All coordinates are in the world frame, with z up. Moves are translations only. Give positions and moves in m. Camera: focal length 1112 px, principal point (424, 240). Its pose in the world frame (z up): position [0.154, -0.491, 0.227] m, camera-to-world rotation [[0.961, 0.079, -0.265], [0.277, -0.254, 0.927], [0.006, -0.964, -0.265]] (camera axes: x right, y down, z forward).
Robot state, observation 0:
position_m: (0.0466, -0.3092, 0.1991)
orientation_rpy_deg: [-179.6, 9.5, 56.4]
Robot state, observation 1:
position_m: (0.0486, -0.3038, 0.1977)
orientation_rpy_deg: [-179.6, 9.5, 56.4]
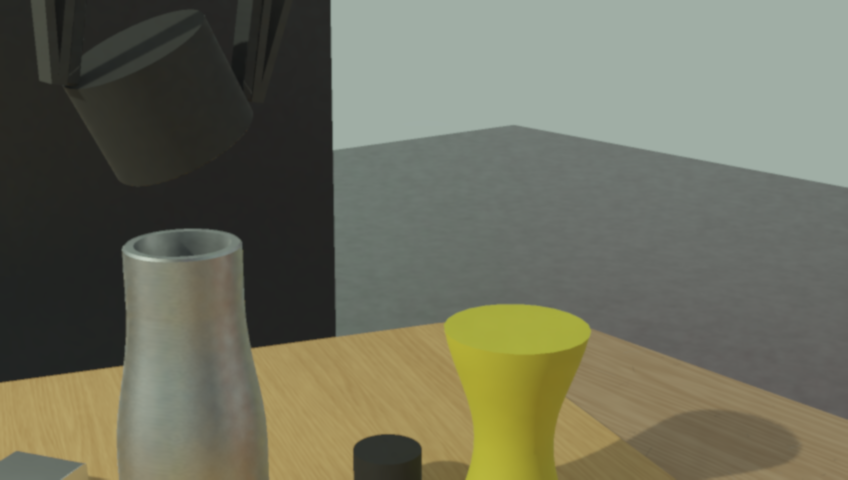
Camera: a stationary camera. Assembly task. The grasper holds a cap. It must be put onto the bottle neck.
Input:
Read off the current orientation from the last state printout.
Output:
[-179.6, 9.5, 56.4]
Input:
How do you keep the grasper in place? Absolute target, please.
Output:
(0.0486, -0.3038, 0.1977)
